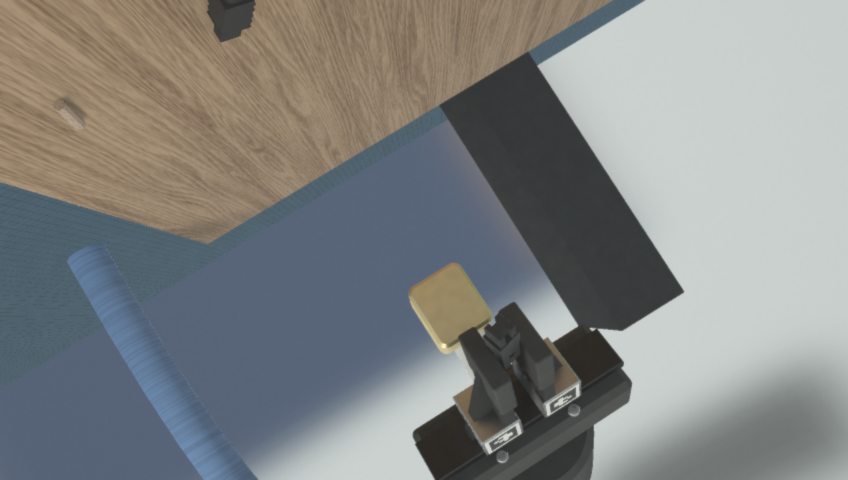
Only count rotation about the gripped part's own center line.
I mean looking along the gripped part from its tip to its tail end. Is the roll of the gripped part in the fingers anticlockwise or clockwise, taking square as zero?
anticlockwise
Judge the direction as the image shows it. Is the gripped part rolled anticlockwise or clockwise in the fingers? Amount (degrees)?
14° anticlockwise
